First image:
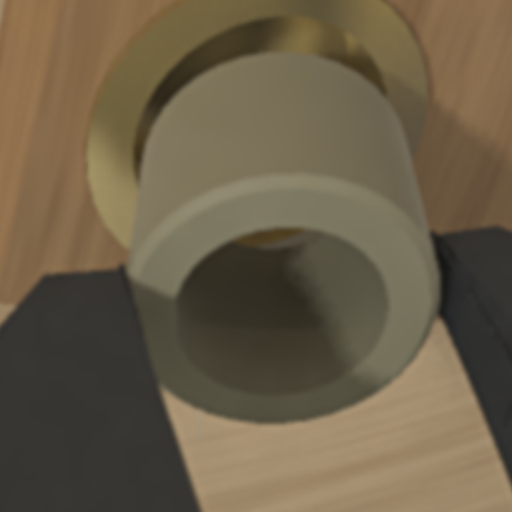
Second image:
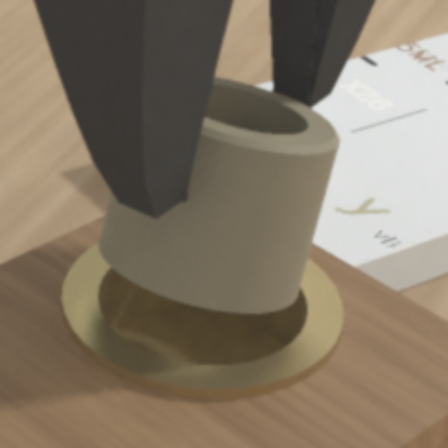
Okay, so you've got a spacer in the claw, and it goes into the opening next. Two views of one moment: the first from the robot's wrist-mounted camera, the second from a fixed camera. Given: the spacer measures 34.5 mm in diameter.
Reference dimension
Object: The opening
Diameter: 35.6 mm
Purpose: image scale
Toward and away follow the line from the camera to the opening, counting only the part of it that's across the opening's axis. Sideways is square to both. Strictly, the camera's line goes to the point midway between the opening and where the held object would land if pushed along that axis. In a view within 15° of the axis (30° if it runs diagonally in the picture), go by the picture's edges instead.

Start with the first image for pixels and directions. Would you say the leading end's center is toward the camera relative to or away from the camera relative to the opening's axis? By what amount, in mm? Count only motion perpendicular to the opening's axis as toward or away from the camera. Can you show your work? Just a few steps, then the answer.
The first image: leading end at x=275, y=174, opening at x=264, y=139
The second image: leading end at x=198, y=266, opening at x=203, y=299
Let g be the gap along the axis, d the offset away from the first image's camera, and s the offset to the right in the first image
s ≈ -0.9 mm
In the first image it looks 4.6 mm out along the axis: 0.6 g + 0.8 d = 4.6
In the second image it looks 5.4 mm out along the axis: 0.82 g - 0.57 s = 5.4
Solving: g = 6.0 mm, d = 1.3 mm
Answer: 1.3 mm away
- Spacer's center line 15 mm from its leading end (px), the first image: x=278, y=243
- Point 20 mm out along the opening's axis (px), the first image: x=312, y=228
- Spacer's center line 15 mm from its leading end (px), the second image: x=220, y=183
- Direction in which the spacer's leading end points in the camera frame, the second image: [-0.24, 0.95, 0.21]
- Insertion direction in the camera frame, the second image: [-0.08, 0.90, 0.43]
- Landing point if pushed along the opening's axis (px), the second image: x=195, y=296
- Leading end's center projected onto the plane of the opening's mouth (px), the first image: x=262, y=149
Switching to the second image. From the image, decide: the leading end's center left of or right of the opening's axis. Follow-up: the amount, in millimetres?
1.3 mm left
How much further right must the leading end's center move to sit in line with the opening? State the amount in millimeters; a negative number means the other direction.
+1.3
